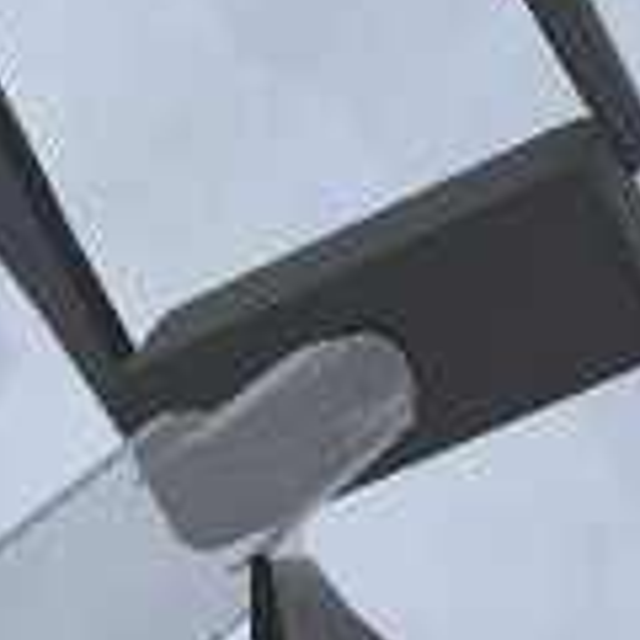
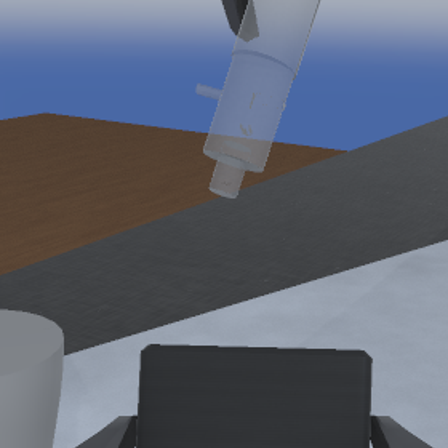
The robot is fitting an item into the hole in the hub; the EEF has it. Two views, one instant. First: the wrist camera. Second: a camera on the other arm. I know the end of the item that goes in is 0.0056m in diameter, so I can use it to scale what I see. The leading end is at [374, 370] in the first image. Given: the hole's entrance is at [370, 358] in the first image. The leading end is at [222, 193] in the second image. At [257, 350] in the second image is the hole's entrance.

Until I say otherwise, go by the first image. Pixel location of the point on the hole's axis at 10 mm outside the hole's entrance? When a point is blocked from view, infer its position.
[354, 396]
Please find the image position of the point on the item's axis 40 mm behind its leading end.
[98, 602]
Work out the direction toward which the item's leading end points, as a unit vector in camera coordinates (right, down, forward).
[0.50, -0.38, 0.78]
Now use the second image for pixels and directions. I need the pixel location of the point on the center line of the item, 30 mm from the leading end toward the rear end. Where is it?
[270, 44]
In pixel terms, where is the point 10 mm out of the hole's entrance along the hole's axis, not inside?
[259, 300]
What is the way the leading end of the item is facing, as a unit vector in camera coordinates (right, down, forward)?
[-0.31, 0.95, 0.04]
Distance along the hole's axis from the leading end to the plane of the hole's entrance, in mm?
29.9 mm
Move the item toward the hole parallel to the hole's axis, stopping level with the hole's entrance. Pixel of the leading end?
[215, 346]
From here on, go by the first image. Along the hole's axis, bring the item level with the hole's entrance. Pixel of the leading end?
[421, 259]
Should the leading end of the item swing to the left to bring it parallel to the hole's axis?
yes
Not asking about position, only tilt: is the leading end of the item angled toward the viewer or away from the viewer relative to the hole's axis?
toward
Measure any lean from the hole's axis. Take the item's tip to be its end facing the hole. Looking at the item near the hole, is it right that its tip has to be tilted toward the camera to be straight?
No
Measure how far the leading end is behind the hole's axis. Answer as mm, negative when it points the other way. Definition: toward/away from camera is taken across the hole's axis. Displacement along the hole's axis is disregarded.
-9.3
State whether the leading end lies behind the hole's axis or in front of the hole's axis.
in front
